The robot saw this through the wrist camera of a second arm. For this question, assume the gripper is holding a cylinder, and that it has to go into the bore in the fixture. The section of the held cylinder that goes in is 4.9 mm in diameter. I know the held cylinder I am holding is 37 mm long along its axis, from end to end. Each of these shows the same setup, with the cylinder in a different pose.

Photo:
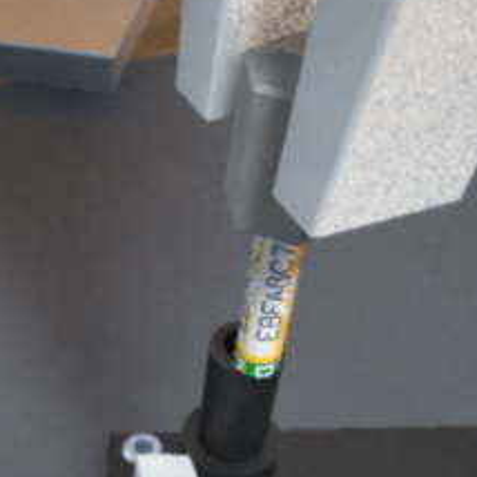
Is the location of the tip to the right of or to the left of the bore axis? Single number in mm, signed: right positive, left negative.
1
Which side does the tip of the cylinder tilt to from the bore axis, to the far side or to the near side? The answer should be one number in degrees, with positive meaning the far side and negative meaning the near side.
-1
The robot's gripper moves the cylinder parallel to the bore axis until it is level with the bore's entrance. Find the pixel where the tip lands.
[255, 366]
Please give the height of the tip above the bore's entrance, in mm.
0

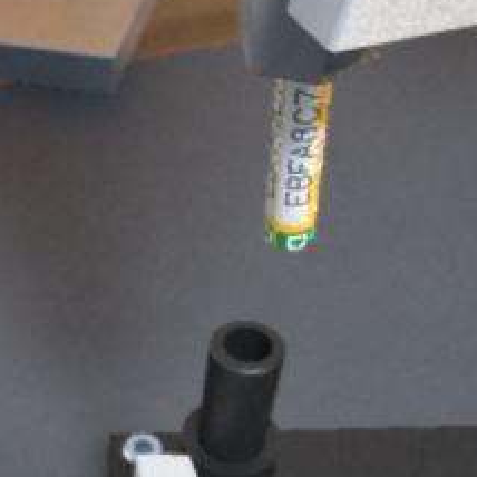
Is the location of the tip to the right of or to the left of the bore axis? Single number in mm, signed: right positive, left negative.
2
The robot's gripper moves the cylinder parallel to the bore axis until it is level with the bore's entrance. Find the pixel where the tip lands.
[267, 337]
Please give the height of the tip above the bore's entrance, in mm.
15
